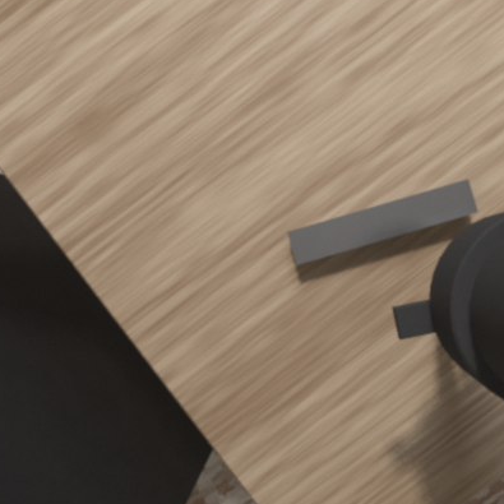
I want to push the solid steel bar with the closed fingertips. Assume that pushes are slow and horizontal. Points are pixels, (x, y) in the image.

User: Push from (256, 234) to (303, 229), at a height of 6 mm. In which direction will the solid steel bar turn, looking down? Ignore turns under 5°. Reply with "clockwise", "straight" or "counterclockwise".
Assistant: straight
